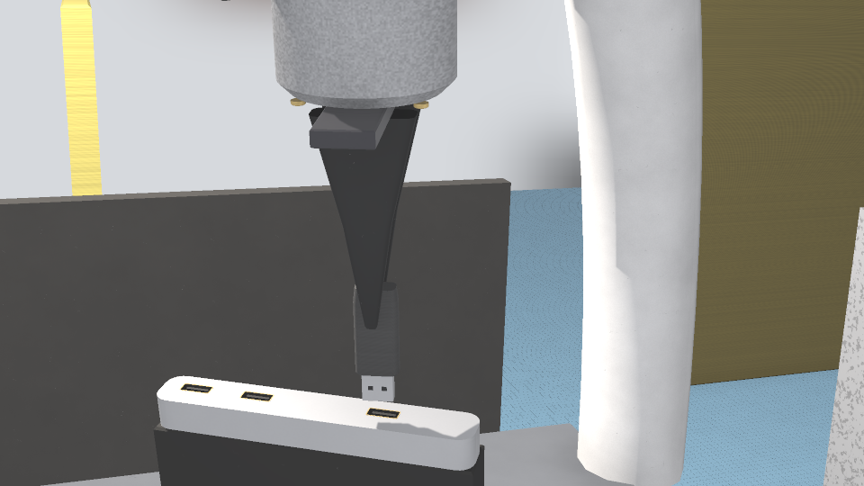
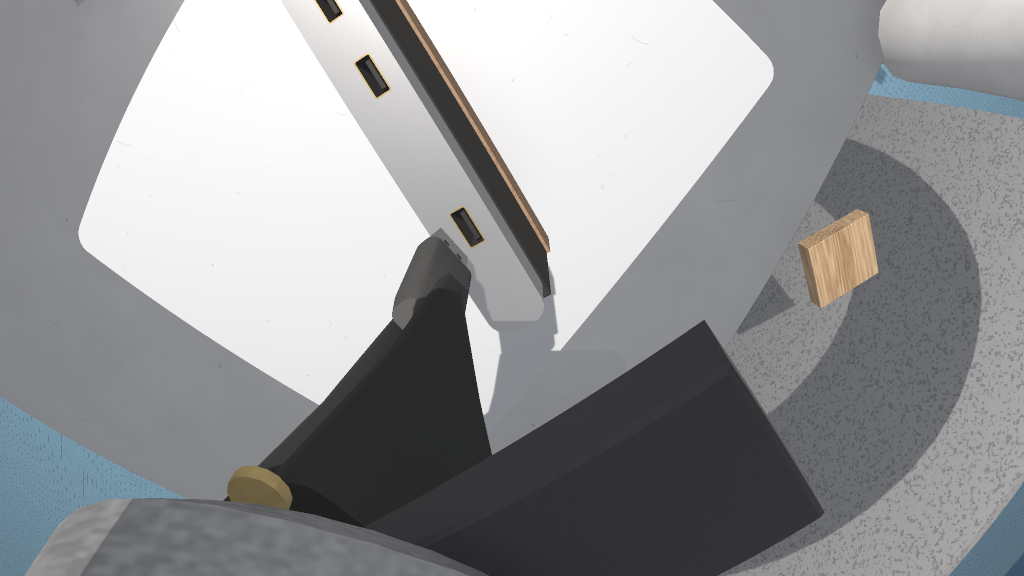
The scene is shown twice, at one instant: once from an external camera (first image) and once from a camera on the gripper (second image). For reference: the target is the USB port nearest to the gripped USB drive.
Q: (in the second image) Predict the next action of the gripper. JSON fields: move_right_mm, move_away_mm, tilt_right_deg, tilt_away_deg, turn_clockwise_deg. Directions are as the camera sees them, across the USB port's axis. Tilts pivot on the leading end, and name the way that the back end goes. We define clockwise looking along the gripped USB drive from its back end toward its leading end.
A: {"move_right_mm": 3.4, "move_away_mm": -3.9, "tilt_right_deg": -1, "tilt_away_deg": 0, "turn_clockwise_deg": 9}
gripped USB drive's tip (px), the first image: (378, 398)
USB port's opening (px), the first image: (383, 413)
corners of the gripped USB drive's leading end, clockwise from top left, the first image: (363, 394), (394, 396), (393, 402), (362, 400)
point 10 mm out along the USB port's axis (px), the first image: (382, 391)
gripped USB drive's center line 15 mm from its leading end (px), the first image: (377, 364)
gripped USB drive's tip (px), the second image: (449, 247)
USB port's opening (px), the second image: (467, 227)
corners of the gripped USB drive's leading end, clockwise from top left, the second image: (429, 236), (441, 227), (468, 257), (456, 266)
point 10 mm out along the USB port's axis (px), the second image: (464, 238)
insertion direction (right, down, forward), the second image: [0.01, -0.42, 0.91]
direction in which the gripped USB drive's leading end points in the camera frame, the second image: [0.00, -0.43, 0.90]
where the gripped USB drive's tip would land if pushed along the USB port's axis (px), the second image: (453, 235)
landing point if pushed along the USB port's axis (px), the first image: (379, 420)
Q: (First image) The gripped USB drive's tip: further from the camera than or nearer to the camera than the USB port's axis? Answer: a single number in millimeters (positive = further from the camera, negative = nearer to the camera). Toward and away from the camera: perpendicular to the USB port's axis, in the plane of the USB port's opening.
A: -4.9
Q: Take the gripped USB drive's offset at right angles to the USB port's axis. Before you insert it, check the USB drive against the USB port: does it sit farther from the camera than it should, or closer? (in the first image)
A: Closer
